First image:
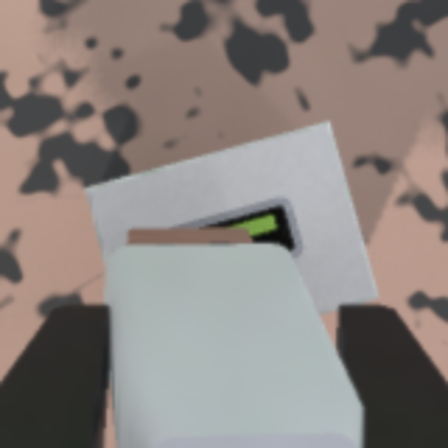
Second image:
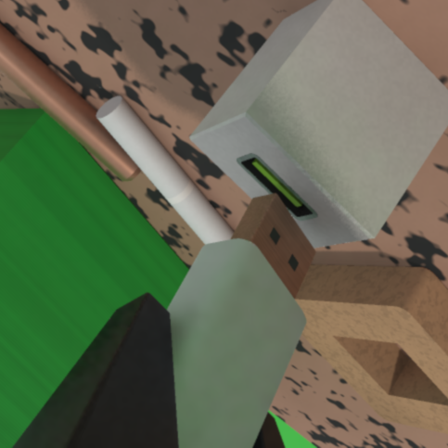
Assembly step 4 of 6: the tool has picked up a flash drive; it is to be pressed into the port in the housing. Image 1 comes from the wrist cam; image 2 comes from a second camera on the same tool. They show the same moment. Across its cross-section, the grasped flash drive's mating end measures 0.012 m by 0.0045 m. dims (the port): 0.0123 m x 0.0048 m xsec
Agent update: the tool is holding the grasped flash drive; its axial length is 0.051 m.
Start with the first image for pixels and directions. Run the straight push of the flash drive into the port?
No. Tilt the flash drive's back end 4 degrees left and 18 degrees toward the top of the picture, pivoting on its tip. Roll it 15 degrees counterclockwise, as seen from its back end. Move the flash drive 4.6 mm right and 0.6 mm toward the top of the picture. Then push it straight in.
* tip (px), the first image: (187,249)
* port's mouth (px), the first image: (231,243)
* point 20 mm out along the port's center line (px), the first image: (241,244)
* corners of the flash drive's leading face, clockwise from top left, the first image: (127,228), (247,227), (246,270), (126,272)
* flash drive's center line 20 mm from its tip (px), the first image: (207,323)
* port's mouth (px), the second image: (276,187)
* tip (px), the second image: (285,224)
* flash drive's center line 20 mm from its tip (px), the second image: (234,326)
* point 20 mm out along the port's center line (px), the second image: (199,293)
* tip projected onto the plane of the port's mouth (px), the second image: (296,208)
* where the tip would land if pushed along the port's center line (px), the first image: (186,249)
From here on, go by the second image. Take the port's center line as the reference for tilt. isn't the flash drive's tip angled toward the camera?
no
